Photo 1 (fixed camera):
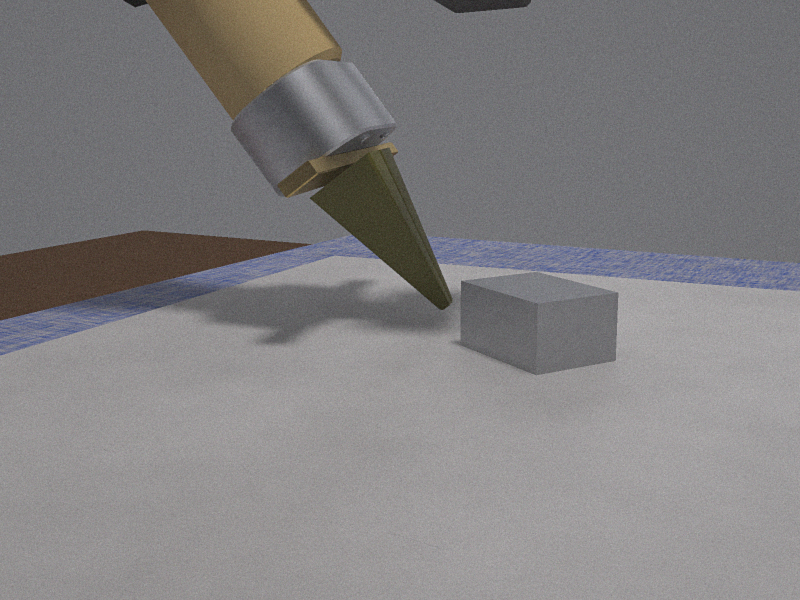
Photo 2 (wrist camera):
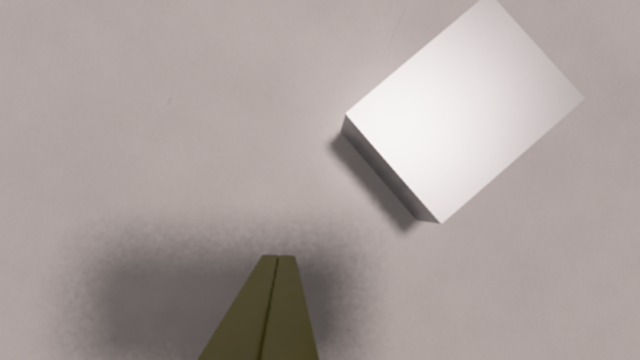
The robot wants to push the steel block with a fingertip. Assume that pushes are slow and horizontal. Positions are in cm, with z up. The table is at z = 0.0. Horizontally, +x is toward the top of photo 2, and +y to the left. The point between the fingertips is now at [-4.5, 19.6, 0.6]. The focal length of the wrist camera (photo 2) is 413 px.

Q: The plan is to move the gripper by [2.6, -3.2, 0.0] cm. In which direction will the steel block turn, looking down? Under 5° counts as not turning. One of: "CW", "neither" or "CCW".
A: neither
